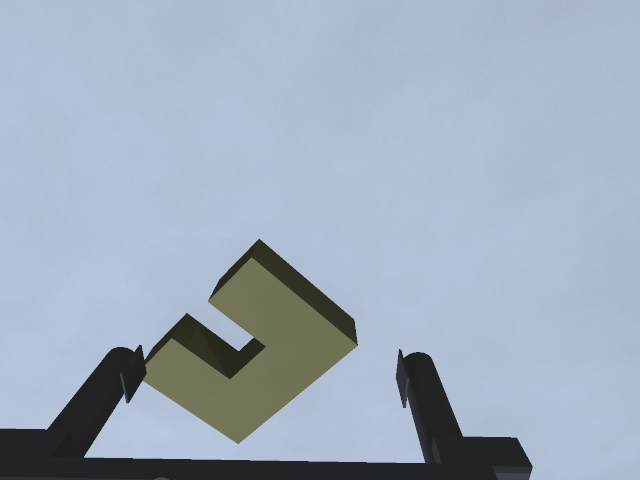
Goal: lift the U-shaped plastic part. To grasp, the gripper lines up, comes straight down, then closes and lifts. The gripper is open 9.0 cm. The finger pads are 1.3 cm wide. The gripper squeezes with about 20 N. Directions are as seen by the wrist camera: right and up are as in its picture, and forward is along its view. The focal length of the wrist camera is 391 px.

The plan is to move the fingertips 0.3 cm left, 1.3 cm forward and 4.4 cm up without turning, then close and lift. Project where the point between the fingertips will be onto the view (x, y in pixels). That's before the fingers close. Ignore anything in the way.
(266, 237)

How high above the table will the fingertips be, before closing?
1.3 cm

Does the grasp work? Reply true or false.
false
